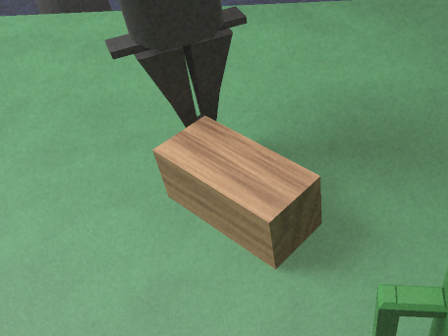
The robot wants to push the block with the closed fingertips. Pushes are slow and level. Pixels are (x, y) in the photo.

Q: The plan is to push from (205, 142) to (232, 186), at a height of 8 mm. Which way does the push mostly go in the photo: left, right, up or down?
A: down

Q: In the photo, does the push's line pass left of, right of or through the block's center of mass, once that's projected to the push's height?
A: Through it

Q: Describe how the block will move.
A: It slides along with almost no turn.
